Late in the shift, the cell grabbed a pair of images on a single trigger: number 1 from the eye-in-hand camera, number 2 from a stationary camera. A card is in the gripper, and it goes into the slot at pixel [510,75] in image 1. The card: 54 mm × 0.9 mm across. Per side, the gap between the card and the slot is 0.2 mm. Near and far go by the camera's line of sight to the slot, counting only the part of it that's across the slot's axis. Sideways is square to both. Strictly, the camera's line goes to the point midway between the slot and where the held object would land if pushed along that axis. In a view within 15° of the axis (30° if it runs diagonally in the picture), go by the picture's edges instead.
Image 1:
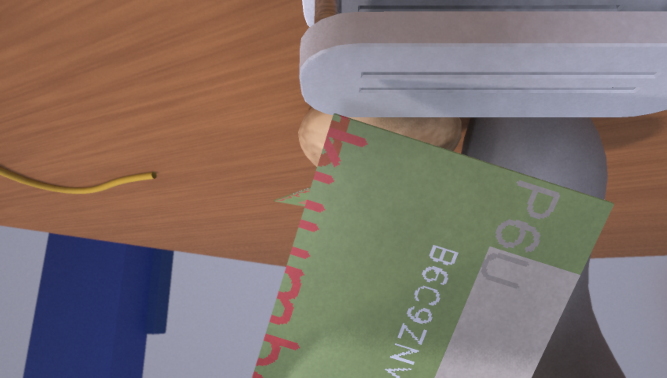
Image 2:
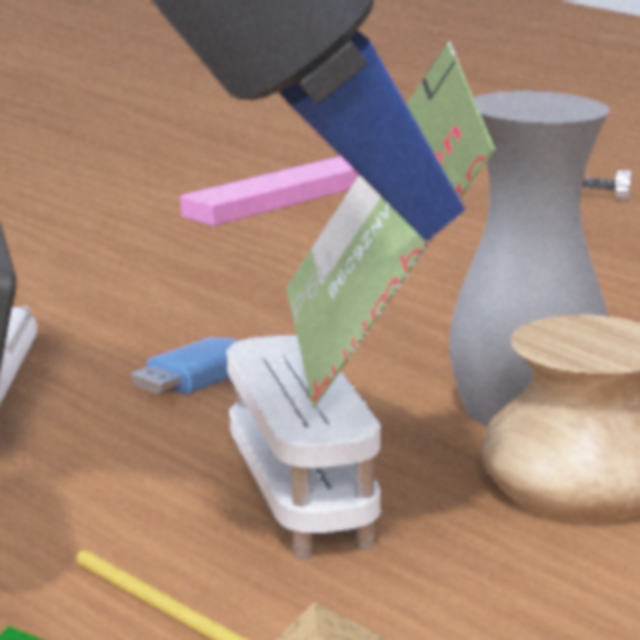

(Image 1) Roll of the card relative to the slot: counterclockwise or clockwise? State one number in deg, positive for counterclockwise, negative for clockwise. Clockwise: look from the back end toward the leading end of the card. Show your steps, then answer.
Across its leading end, its midline runs from x=341, y=115 to x=606, y=200
Matched to the slot, that would run from x=341, y=115 to x=608, y=201
So it's rolled about 2° clockwise
=> -2

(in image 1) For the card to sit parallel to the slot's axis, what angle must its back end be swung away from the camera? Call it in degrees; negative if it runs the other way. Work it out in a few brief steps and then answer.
If it were straight, the card would be seen about 72° from end-on
It's seen about 92° from end-on
Its back end leans 92 - 72 = 20° away from the camera, so its leading end points towards the camera
=> -20

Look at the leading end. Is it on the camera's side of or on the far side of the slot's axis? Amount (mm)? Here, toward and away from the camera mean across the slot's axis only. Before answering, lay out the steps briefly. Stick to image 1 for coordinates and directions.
Image 1: leading end at x=474, y=158, slot at x=510, y=75
Image 2: leading end at x=299, y=345, slot at x=284, y=389
Let g be the gap along the axis, d the offset away from image 1's camera, and s the offset to the right in image 1
s ≈ -7.5 mm
In image 1 it looks 13.3 mm out along the axis: 0.88 g + 0.47 d + 0.02 s = 13.3
In image 2 it looks 4.4 mm across the axis (right is positive): 0.83 d - 0.56 s = 4.4
Solving: g = 15.2 mm, d = 0.2 mm
=> 0.2 mm to the far side

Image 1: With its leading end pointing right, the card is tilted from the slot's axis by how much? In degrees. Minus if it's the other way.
27

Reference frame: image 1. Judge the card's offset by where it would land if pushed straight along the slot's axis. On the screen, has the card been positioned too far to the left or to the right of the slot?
It has been positioned too far to the left.
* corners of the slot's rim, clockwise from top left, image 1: x=369, y=73, x=653, y=73, x=648, y=76, x=369, y=77
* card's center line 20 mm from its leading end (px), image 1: x=436, y=256
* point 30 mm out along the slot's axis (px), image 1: x=529, y=236
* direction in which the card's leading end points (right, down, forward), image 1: [0.30, -0.93, -0.21]
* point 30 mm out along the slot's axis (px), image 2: x=281, y=286
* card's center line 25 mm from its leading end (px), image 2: x=346, y=276
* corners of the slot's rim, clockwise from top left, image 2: x=261, y=357, x=266, y=356, x=309, y=424, x=304, y=425
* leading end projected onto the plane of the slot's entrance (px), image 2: x=301, y=397
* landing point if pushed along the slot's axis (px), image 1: x=467, y=83
